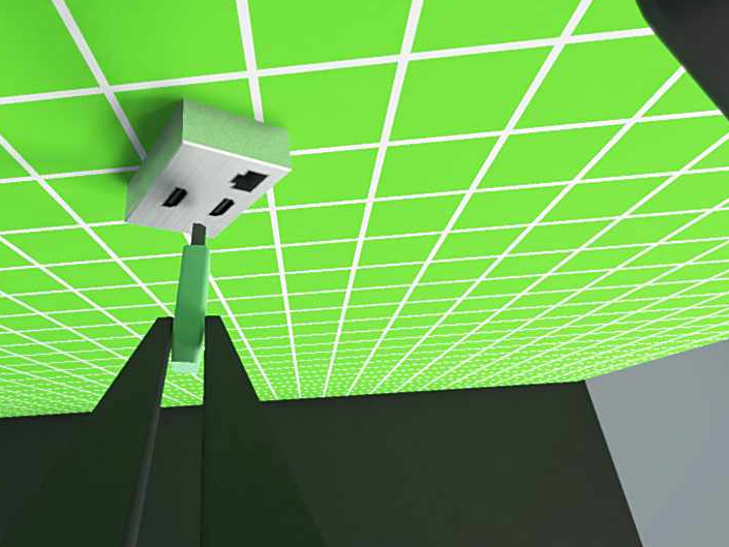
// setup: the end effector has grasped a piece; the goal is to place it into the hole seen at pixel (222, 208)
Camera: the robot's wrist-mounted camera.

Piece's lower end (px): (200, 232)
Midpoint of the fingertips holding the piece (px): (189, 323)
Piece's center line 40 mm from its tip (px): (187, 347)
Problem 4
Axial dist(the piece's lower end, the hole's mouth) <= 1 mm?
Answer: No
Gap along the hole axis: 10.8 mm
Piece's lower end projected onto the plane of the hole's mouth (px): (200, 205)
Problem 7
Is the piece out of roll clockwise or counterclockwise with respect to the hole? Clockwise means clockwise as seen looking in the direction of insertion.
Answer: Counterclockwise
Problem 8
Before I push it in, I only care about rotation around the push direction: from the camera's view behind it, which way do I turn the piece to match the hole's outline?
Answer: Clockwise
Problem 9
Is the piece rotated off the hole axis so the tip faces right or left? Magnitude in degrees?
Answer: Right, 5°
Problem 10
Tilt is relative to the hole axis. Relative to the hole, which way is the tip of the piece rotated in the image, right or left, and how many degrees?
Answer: Right, 5 degrees
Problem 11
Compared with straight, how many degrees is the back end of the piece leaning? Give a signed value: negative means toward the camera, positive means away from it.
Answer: -3°
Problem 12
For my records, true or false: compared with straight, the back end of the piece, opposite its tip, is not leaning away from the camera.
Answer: True
